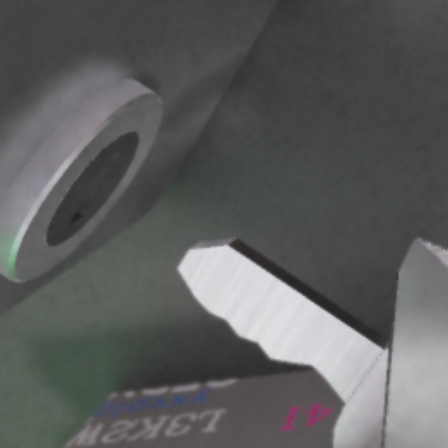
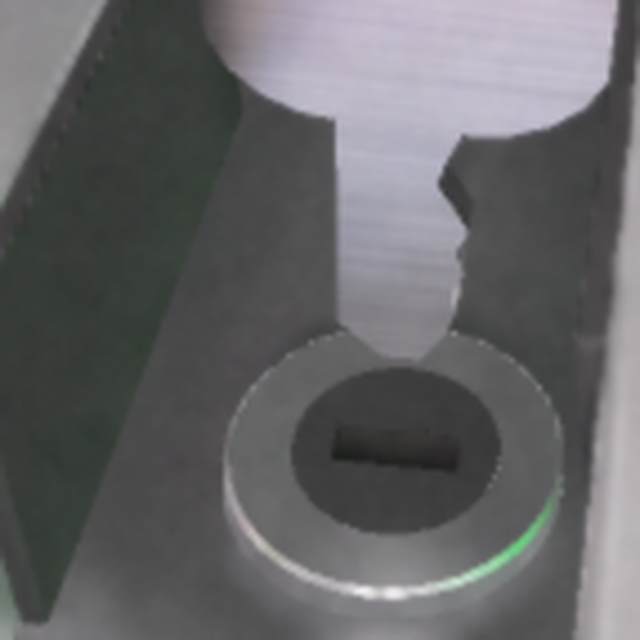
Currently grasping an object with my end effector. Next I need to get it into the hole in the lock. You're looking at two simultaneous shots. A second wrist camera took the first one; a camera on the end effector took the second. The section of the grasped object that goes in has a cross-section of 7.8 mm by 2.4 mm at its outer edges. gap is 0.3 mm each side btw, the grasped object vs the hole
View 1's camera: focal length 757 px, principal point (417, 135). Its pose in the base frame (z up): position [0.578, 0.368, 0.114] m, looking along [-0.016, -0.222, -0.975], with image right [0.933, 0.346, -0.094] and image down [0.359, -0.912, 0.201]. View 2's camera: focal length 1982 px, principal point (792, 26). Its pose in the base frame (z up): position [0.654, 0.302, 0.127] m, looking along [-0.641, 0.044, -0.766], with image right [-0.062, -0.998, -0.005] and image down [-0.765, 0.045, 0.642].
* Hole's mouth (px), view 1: (94, 188)
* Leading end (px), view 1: (188, 255)
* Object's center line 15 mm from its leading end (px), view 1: (312, 338)
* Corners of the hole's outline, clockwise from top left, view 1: (105, 158), (120, 151), (83, 216), (68, 225)
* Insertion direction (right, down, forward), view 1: [-0.83, -0.55, -0.03]
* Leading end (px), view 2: (404, 342)
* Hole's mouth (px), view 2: (397, 448)
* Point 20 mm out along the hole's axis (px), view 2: (407, 242)
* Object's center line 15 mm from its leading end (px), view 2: (408, 182)
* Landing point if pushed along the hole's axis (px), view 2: (398, 457)
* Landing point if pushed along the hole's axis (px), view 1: (89, 191)
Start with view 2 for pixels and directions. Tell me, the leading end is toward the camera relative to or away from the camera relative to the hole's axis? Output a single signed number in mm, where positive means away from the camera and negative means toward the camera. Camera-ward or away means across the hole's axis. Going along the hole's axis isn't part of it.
-0.7
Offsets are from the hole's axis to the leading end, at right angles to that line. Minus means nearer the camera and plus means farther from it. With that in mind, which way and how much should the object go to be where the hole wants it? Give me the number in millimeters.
+0.7 mm
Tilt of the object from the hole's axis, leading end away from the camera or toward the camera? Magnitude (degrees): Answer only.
Away, 2.8 degrees
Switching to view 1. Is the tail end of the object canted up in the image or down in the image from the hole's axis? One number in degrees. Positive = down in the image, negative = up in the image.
0.9
